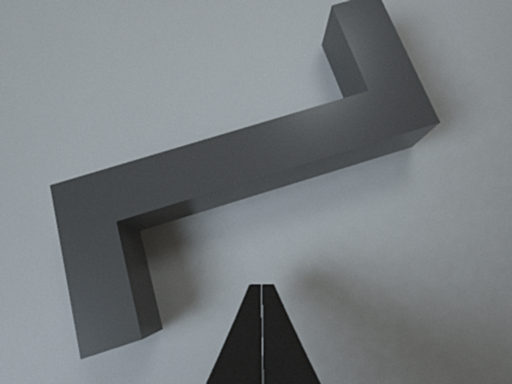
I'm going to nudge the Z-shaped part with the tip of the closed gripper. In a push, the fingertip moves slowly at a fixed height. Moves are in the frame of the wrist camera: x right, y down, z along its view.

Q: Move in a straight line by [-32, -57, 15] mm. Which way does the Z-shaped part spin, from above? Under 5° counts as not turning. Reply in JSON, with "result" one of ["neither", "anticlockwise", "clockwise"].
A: {"result": "clockwise"}

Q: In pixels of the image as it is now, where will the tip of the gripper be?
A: [165, 111]

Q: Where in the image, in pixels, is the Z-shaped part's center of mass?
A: [248, 164]

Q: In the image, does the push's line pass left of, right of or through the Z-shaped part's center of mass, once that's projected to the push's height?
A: Left of it
